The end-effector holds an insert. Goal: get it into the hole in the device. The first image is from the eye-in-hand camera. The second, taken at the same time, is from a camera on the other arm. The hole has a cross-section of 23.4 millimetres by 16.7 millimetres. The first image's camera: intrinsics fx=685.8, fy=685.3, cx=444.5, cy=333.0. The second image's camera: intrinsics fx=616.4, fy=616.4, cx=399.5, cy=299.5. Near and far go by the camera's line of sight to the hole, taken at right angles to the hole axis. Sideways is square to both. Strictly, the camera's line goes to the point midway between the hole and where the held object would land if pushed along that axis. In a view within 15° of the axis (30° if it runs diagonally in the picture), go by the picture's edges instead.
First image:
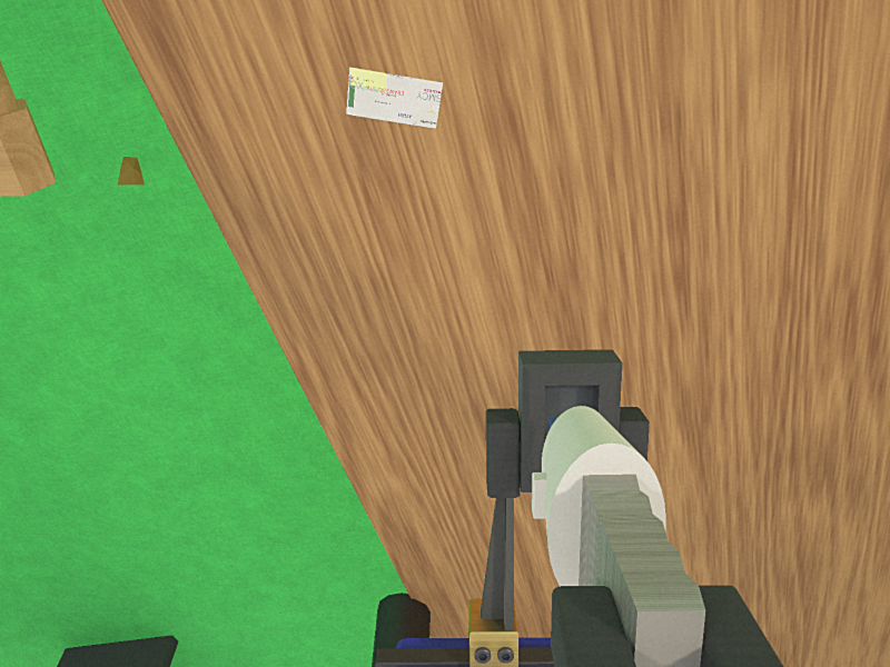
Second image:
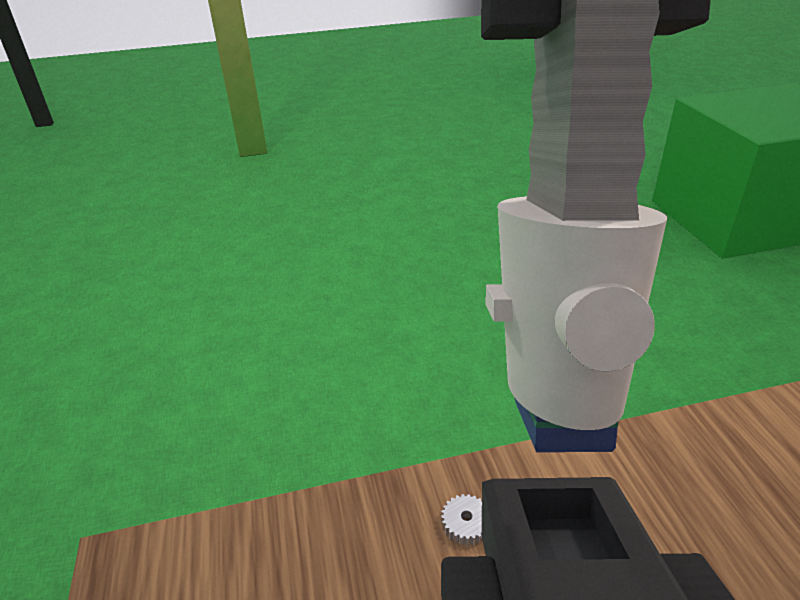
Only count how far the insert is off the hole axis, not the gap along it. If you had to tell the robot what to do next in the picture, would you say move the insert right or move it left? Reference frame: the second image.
I'd say move it right.
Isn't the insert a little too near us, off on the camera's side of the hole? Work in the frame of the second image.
Yes
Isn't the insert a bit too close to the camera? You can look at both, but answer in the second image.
Yes
